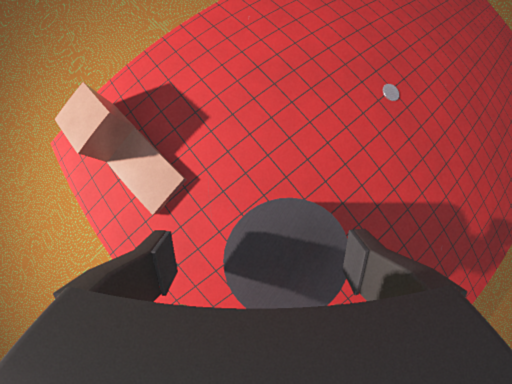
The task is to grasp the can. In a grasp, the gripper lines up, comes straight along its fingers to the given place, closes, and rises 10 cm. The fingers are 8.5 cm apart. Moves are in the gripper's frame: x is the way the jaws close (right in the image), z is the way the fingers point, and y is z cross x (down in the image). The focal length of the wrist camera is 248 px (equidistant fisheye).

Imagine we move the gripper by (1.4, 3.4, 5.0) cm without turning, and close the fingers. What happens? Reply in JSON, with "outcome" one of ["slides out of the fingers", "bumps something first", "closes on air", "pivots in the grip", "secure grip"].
{"outcome": "secure grip"}

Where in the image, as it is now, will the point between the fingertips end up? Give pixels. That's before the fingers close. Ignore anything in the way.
(280, 258)
